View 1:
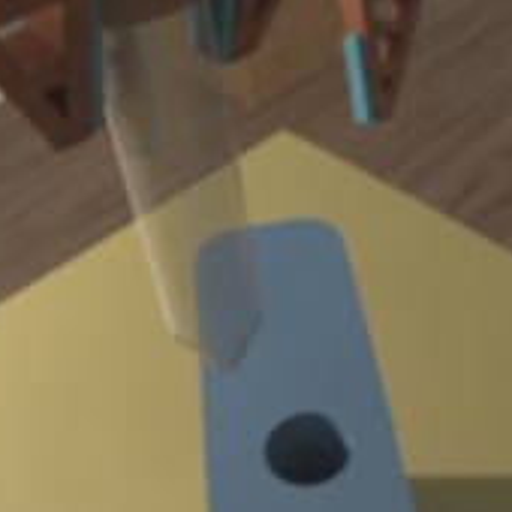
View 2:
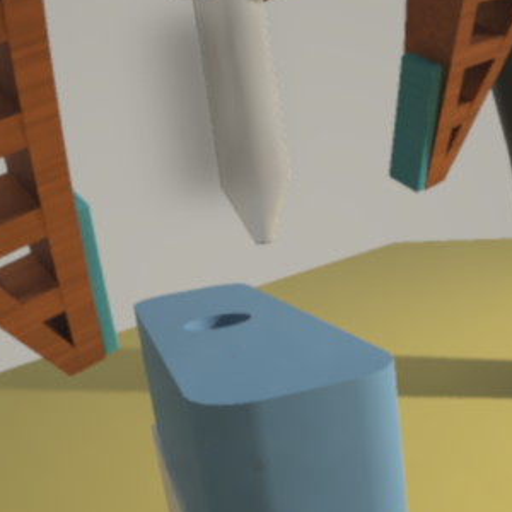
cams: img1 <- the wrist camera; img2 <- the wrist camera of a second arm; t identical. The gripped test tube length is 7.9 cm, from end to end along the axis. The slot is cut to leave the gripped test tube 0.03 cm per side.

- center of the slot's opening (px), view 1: (307, 448)
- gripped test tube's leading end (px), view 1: (227, 365)
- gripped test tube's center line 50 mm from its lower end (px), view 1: (169, 117)
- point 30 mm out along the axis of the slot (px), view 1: (294, 341)
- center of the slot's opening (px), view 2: (217, 321)
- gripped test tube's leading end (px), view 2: (264, 243)
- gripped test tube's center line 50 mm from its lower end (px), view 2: (230, 15)
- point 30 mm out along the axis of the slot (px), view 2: (196, 189)
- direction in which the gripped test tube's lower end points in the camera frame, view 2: [0.15, 0.97, 0.20]
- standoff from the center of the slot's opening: 16.6 mm
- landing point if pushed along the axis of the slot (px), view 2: (275, 317)
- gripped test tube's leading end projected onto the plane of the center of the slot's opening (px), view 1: (240, 420)
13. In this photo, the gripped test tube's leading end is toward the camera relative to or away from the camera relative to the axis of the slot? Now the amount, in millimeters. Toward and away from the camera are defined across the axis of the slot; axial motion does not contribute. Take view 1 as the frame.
away, 8.8 mm
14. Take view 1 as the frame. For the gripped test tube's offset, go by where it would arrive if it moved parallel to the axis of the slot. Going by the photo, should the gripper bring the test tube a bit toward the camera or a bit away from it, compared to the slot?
A bit toward the camera, 8.8 mm.
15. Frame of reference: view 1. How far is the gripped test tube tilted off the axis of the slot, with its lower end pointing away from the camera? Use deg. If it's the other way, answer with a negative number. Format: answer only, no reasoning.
0
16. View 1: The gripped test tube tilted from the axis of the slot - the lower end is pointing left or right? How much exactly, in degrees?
0°
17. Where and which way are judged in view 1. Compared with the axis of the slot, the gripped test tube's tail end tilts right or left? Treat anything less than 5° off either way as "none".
none
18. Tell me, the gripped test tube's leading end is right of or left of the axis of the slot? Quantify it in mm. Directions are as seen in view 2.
right, 12.9 mm
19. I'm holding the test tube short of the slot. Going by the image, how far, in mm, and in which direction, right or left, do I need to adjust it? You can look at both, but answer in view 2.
12.9 mm, left
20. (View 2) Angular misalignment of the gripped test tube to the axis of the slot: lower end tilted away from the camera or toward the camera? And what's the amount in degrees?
0°
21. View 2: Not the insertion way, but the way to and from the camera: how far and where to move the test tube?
5.8 mm farther from the camera
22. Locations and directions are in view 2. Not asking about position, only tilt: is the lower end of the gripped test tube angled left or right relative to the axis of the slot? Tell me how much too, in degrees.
0°
